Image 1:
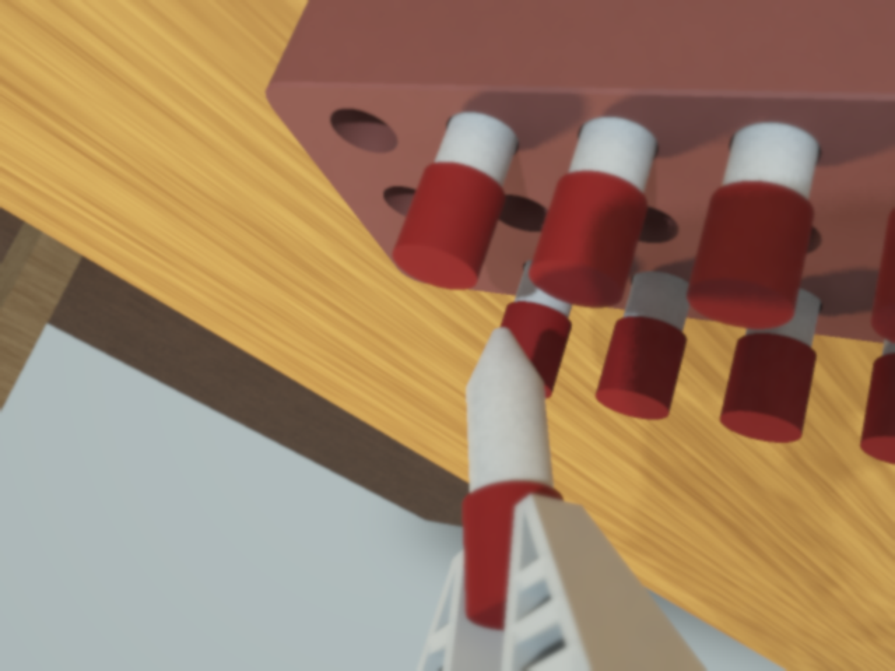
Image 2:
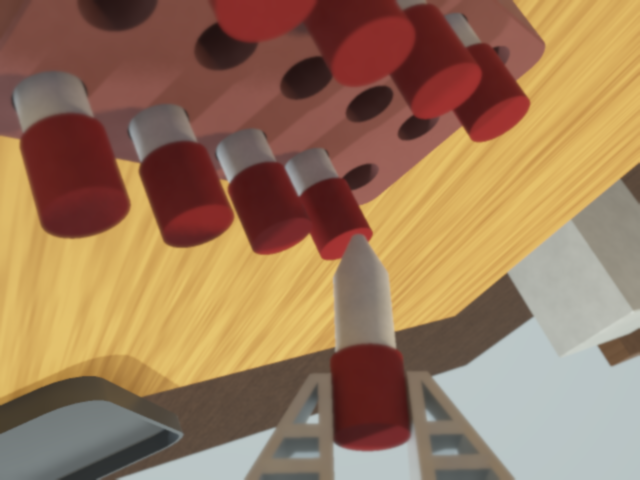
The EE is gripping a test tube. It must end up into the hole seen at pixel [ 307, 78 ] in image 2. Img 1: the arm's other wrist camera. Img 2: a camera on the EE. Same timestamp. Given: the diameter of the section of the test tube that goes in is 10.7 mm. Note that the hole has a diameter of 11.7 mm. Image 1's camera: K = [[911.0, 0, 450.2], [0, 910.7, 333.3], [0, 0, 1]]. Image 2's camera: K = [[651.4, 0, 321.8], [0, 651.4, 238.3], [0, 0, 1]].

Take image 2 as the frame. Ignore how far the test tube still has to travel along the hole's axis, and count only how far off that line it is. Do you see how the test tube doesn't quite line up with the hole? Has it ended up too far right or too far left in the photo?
It's ended up too far left.

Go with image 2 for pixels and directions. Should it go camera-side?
Yes.

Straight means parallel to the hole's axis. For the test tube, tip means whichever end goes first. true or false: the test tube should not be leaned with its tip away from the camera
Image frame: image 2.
true

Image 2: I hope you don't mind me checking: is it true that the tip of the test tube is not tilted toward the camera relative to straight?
Yes

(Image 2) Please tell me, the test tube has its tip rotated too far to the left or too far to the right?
Too far to the right.

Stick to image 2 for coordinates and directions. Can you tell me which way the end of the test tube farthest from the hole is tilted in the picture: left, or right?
Left
